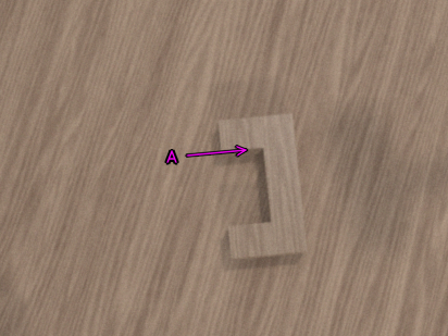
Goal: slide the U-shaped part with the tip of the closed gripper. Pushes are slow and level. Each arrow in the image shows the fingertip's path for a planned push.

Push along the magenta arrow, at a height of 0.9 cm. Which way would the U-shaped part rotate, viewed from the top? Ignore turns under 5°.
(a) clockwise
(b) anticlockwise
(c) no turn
a
